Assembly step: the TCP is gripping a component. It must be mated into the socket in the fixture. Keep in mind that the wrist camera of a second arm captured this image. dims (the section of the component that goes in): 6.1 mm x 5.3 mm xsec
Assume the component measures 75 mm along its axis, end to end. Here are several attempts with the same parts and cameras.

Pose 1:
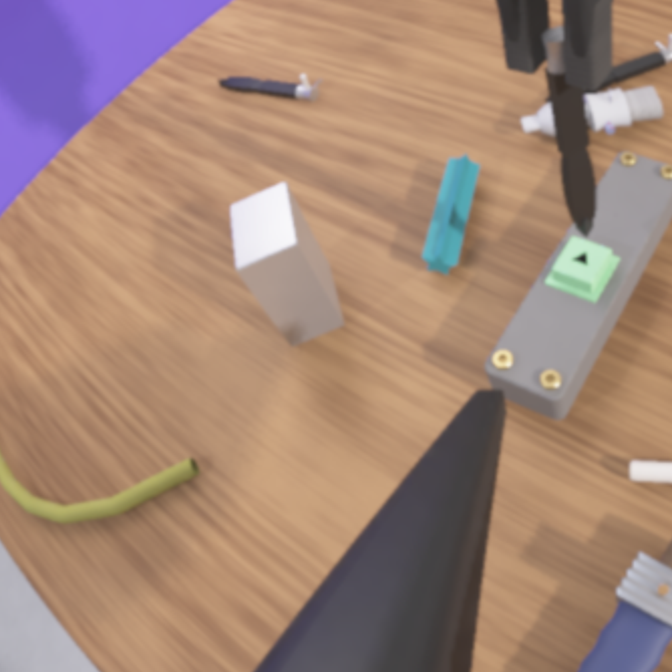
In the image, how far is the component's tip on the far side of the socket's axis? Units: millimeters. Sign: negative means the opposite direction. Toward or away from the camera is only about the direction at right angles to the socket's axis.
3.0
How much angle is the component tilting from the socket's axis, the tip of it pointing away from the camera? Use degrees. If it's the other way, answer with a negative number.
-2.0
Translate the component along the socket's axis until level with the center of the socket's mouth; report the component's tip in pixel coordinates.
[586, 251]

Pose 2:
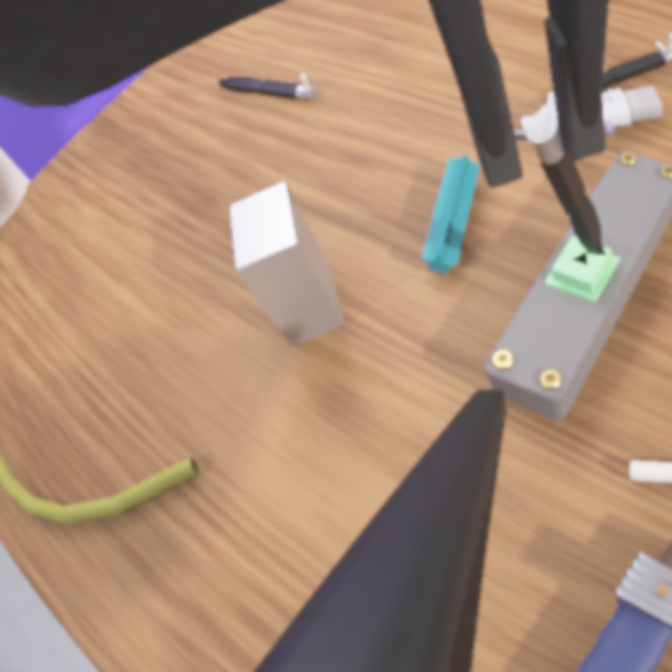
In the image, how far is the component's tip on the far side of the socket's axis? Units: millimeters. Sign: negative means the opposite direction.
-3.4
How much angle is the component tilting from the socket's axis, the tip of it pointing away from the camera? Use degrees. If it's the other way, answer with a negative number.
15.8
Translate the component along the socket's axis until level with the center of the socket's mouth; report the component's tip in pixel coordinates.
[599, 266]

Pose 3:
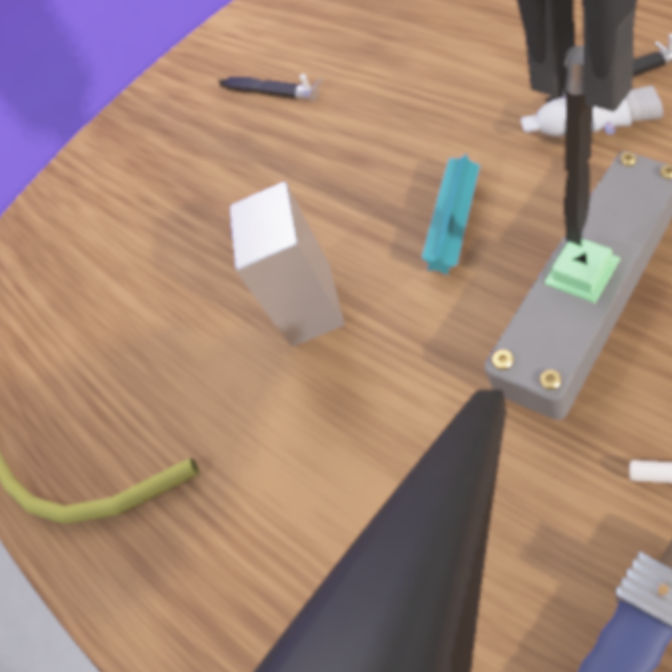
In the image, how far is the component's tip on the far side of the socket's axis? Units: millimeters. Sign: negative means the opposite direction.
1.1
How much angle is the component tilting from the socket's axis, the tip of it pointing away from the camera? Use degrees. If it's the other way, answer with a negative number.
1.5
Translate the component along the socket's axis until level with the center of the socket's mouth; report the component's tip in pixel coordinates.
[577, 256]

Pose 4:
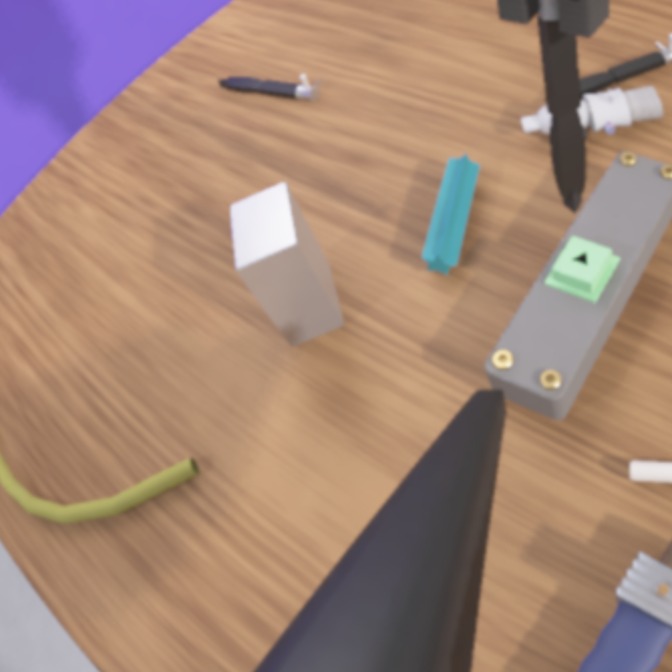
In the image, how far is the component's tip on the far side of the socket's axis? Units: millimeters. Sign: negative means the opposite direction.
-0.3
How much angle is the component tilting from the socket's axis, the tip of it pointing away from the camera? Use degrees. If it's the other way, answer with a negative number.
-5.9
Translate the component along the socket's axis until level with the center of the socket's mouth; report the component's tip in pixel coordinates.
[577, 259]

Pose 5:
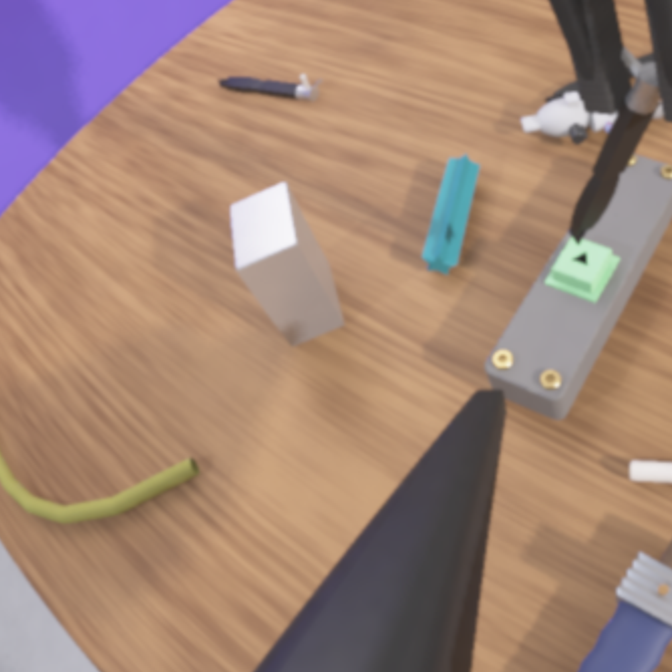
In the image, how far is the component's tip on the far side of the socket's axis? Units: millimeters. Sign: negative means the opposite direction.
-3.9
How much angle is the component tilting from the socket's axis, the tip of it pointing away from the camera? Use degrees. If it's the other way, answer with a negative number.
9.9
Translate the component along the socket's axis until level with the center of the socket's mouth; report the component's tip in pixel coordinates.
[579, 268]
